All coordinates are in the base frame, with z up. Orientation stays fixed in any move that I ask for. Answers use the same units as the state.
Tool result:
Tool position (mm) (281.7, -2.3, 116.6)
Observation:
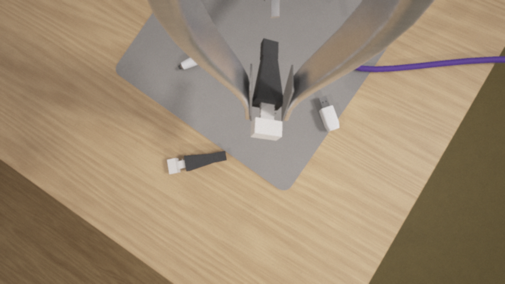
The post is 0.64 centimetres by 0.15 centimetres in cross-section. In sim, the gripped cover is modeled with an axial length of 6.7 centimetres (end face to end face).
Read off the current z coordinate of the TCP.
116.6 mm

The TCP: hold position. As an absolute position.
(281.7, -2.3, 116.6)
